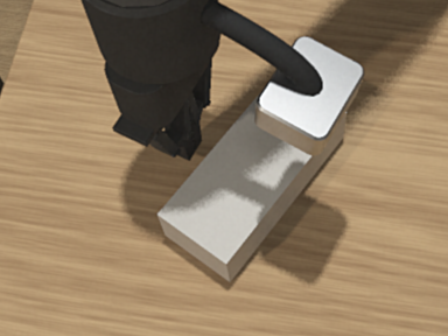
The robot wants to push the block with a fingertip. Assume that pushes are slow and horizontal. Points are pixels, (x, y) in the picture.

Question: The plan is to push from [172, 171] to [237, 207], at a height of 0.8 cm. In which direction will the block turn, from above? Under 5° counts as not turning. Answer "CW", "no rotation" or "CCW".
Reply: CCW
